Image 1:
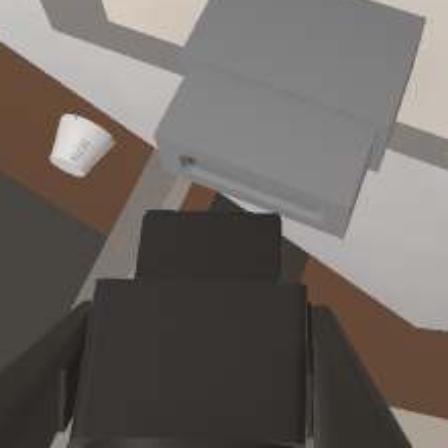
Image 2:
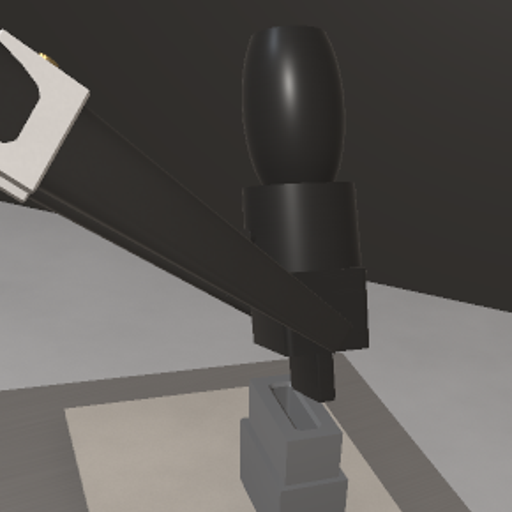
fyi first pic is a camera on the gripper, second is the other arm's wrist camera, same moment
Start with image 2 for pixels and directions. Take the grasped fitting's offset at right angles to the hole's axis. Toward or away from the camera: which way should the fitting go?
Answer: Away from the camera
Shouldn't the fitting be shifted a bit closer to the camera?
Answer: No
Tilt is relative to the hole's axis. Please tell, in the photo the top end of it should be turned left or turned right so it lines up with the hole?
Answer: right
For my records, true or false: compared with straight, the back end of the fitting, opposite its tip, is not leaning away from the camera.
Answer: False
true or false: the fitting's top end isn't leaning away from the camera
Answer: false
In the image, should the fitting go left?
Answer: Yes
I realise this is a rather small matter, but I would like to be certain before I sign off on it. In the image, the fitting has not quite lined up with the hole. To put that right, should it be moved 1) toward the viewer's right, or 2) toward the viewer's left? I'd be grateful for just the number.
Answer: 2
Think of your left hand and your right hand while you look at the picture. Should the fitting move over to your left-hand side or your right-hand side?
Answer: It should move over to the left-hand side.
